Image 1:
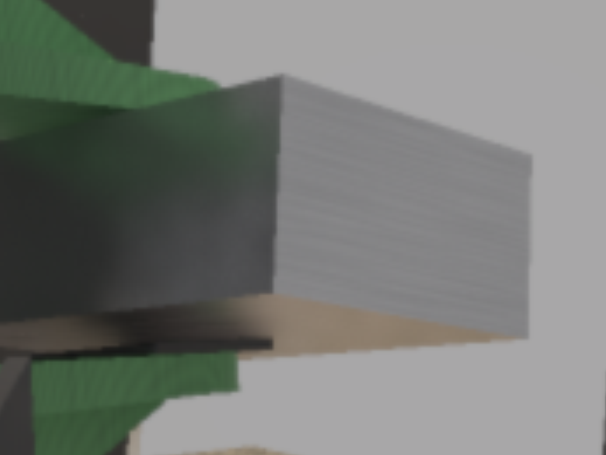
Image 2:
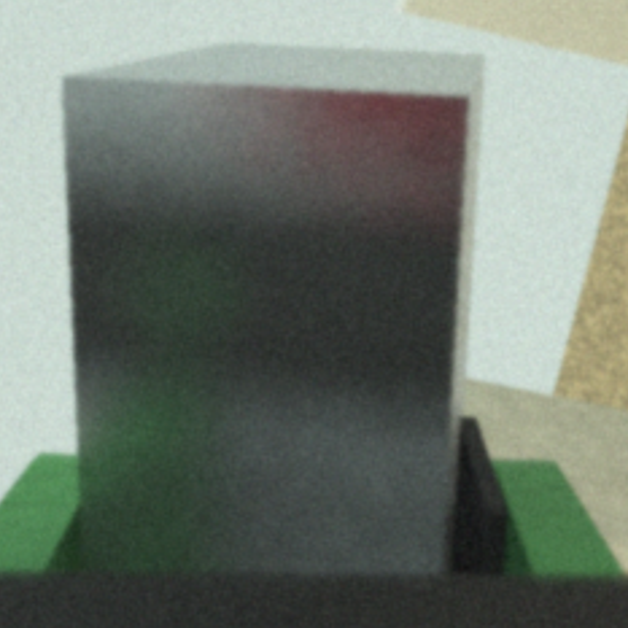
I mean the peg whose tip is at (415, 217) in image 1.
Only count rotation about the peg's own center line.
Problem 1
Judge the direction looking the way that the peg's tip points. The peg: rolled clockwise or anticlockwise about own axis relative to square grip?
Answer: Anticlockwise

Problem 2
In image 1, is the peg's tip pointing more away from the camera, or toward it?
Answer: Toward

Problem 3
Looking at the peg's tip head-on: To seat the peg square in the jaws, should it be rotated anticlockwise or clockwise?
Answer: Anticlockwise
